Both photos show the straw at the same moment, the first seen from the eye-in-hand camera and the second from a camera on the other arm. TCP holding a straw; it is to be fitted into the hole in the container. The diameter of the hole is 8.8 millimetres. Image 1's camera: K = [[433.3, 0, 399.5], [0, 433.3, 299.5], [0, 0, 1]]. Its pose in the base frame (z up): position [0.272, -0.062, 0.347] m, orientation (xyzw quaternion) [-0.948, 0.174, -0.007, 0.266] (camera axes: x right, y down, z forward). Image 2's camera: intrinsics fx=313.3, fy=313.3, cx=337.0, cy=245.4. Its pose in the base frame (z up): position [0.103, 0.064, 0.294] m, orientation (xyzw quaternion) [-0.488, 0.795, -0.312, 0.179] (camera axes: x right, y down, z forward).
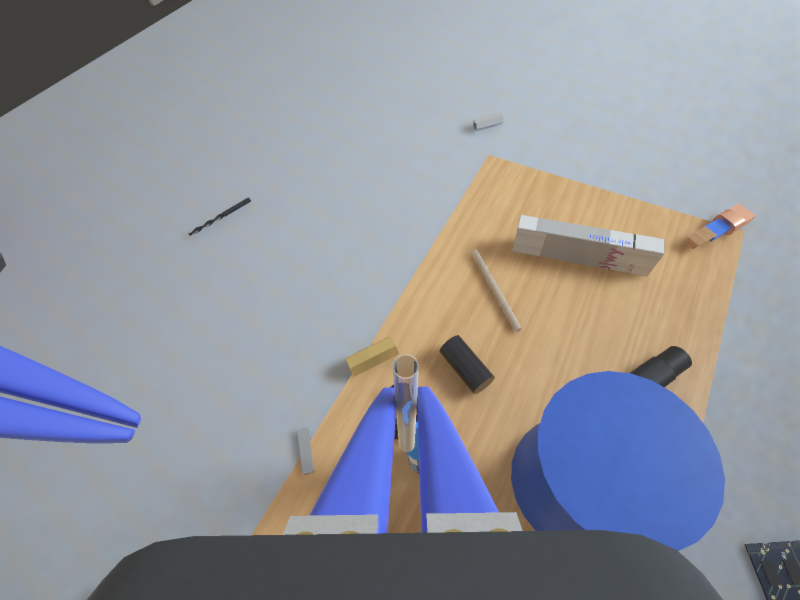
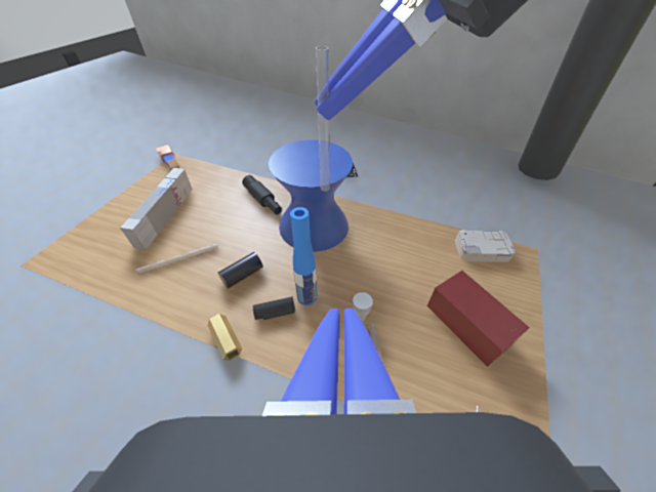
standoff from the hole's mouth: 25 mm
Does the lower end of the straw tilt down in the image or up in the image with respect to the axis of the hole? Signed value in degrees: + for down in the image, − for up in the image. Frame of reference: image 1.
0.3
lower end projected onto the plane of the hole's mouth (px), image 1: (410, 455)
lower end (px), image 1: (406, 444)
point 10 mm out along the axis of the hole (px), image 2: (298, 203)
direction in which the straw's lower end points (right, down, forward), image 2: [-0.01, 0.71, 0.70]
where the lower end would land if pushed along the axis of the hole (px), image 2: (325, 213)
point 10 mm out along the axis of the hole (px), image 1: (414, 407)
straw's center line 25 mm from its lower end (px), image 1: (406, 429)
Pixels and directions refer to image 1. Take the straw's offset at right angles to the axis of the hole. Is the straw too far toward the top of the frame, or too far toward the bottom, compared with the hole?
Too far toward the bottom
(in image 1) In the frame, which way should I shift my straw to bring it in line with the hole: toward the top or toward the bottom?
top
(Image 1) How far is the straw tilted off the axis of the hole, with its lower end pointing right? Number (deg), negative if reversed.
-3.5
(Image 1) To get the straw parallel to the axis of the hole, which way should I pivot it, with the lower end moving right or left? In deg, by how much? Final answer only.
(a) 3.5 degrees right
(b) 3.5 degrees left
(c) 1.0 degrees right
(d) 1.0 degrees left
a
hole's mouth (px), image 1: (415, 413)
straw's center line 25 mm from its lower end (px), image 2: (324, 158)
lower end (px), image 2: (325, 188)
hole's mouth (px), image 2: (299, 213)
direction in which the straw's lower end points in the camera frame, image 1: [0.02, 0.51, 0.86]
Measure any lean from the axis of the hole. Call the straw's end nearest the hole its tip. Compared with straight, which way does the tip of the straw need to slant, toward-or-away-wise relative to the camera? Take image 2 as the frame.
Away from the camera
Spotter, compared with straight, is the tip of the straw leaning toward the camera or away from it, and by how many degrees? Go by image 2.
Toward the camera, 3.5°
